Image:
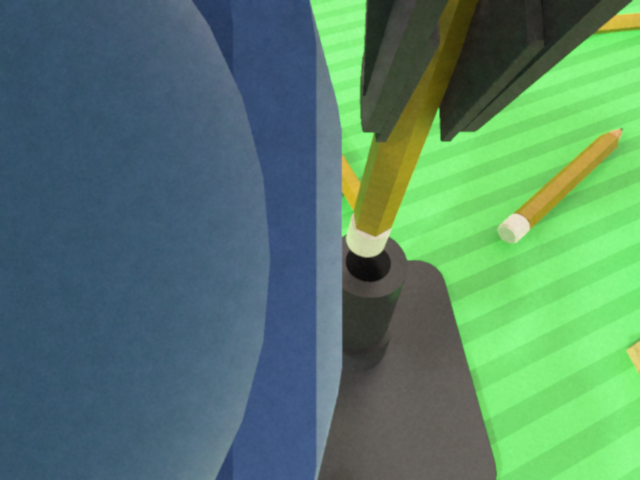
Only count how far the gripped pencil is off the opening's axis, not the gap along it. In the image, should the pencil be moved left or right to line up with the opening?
Right
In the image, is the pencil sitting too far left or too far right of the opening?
Left
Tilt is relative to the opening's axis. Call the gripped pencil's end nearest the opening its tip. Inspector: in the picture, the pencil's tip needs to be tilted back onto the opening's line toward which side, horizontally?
Right
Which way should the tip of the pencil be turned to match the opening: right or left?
Right
